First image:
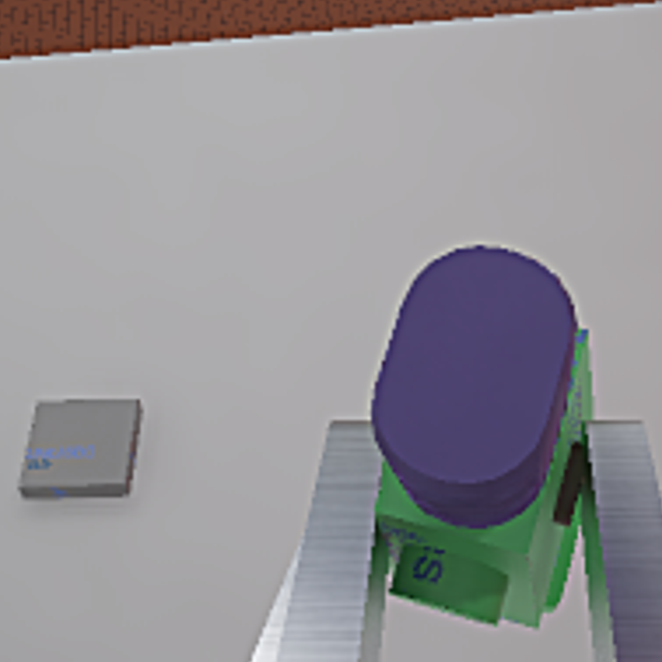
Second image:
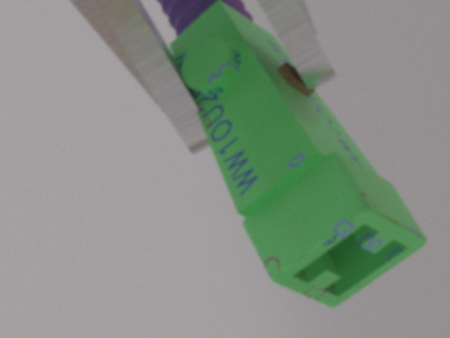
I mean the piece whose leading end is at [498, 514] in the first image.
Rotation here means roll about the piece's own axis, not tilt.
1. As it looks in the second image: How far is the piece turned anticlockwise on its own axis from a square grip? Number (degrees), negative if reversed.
16
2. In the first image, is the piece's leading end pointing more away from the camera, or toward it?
Away
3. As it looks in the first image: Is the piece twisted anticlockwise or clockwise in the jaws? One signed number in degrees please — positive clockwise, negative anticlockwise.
16
